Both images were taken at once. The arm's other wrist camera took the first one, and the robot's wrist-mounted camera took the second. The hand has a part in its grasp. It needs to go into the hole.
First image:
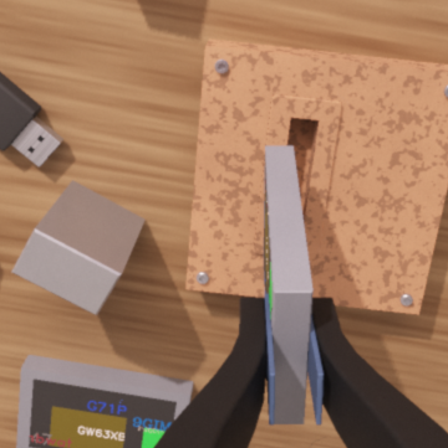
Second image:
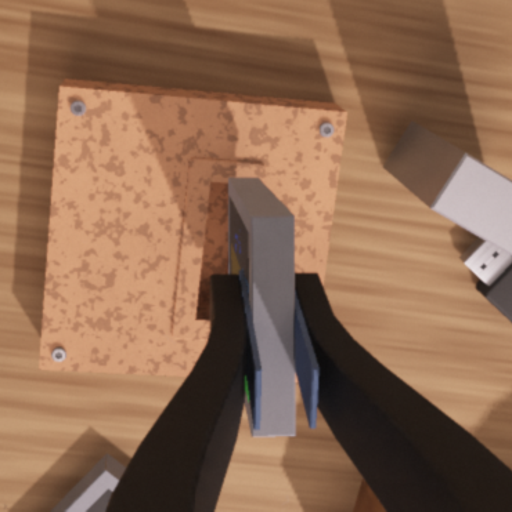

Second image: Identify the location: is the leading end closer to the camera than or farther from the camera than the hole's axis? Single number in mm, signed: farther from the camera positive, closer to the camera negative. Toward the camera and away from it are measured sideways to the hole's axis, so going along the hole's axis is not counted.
-2
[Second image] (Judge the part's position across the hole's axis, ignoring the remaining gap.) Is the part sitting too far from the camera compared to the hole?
No
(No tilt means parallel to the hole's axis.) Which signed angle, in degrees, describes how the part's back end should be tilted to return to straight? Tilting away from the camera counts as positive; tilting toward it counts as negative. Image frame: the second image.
+10.0°
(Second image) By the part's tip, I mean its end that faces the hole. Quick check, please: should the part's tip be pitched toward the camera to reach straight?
Yes
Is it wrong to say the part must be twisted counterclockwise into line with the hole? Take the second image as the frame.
Yes
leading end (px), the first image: (277, 204)
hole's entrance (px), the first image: (296, 181)
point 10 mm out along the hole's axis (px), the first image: (297, 193)
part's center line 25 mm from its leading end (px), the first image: (281, 254)
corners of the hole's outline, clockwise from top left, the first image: (290, 117), (319, 120), (301, 241), (274, 239)
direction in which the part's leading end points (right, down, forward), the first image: [0.00, -0.50, 0.87]
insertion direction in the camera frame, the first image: [0.04, -0.34, 0.94]
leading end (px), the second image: (243, 252)
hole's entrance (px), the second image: (218, 252)
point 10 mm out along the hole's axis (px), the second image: (221, 266)
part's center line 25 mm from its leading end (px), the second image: (252, 274)
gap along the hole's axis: 10 mm
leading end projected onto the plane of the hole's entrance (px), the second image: (238, 239)
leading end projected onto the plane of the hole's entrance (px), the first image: (277, 192)
